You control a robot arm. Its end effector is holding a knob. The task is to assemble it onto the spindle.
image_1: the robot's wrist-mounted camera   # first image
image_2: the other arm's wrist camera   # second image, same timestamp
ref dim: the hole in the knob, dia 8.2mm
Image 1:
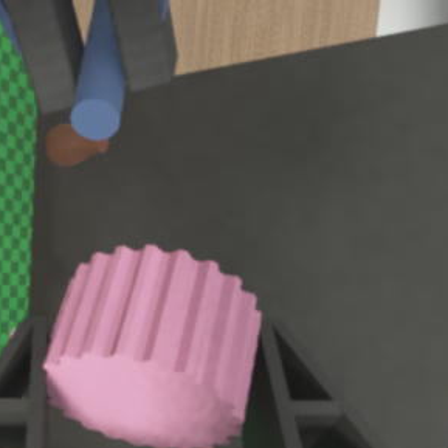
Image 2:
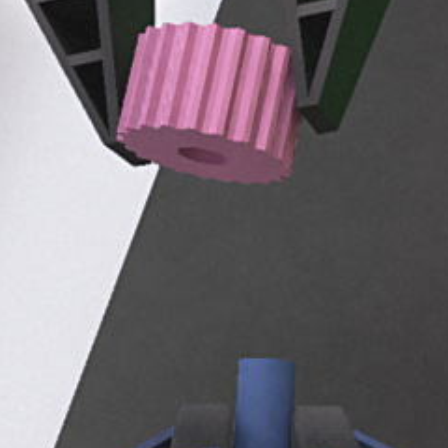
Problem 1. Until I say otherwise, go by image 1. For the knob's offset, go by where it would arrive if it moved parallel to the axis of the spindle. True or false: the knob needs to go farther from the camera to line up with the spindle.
False

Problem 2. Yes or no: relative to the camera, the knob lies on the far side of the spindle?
Yes

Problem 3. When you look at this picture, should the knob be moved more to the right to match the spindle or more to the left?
left

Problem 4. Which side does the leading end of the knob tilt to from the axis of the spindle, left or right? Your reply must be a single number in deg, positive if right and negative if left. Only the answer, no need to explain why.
8.1

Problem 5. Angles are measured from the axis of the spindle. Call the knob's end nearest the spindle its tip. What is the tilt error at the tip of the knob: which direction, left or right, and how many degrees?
Right, 8.1°
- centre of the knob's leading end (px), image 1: (162, 309)
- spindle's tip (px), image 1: (95, 120)
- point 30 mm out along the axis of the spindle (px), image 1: (68, 272)
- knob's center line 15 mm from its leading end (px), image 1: (137, 403)
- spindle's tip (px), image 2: (267, 362)
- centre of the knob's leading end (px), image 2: (203, 156)
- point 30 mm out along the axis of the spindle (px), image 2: (280, 155)
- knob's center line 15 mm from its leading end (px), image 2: (223, 62)
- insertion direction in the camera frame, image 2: [-0.07, 0.98, -0.19]
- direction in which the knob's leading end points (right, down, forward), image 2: [-0.20, 0.97, -0.14]
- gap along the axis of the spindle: 32 mm
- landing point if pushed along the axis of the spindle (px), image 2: (187, 364)
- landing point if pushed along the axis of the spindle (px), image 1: (176, 147)

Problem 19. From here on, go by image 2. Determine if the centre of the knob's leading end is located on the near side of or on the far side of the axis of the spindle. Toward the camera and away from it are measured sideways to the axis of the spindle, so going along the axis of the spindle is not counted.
far side

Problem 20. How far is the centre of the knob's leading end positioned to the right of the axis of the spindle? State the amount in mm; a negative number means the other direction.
-11

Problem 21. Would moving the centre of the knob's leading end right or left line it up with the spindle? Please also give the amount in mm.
right, 11 mm
